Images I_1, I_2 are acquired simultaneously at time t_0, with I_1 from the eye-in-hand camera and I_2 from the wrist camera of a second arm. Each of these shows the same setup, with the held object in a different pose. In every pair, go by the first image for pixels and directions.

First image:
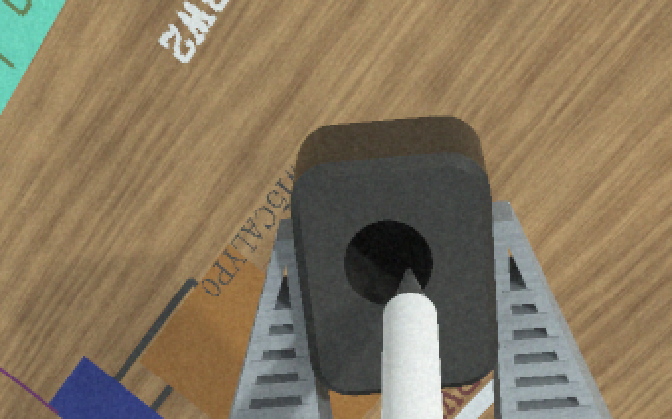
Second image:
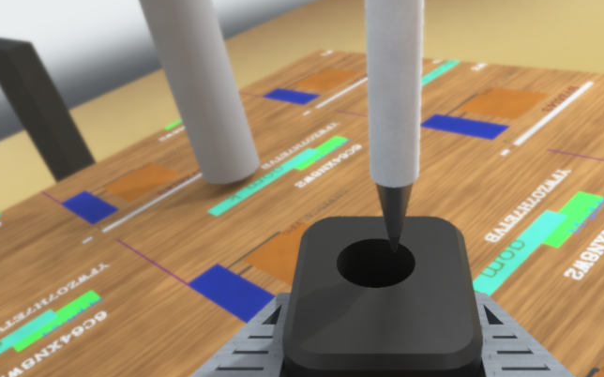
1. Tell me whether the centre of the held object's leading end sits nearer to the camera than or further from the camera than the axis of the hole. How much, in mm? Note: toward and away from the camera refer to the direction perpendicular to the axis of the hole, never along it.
further, 0.1 mm
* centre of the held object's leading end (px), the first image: (409, 270)
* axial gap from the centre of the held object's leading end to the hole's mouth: 2.9 mm

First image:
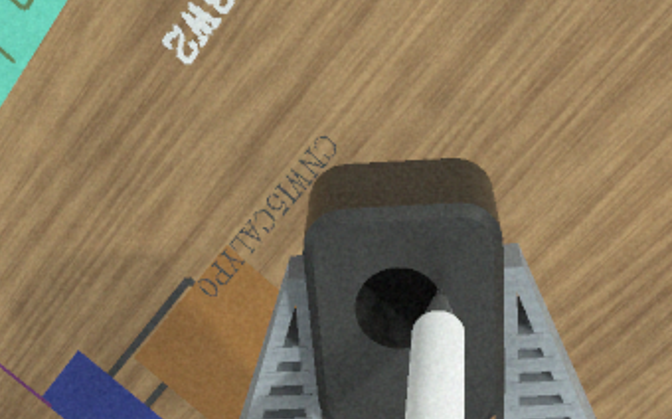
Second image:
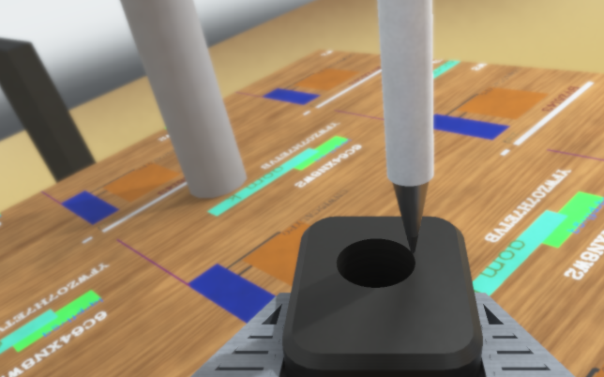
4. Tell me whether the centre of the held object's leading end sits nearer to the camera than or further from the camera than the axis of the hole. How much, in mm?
nearer, 3.0 mm
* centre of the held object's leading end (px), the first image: (440, 290)
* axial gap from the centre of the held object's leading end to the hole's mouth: 0.2 mm

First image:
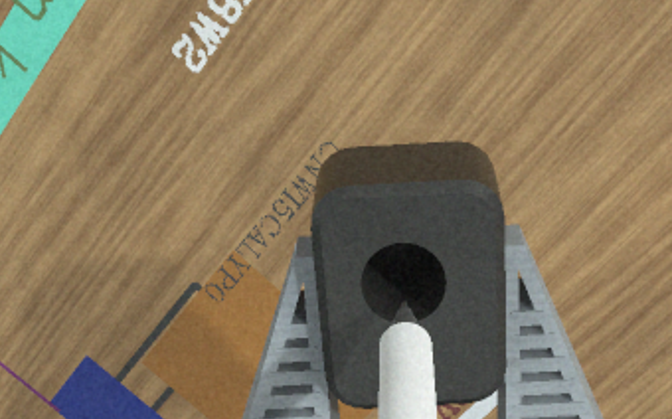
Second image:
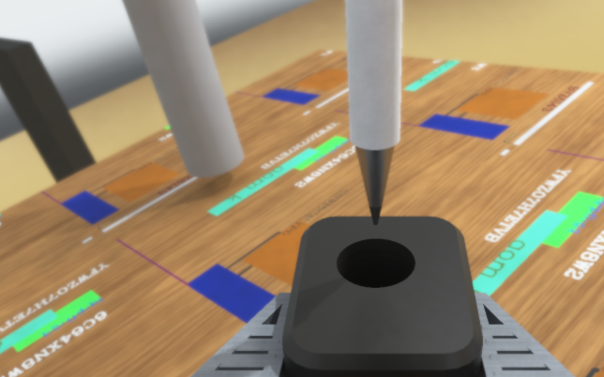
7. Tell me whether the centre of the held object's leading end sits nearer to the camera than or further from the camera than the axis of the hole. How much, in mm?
0.0 mm
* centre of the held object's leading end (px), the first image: (404, 303)
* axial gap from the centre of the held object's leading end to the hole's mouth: 8.9 mm
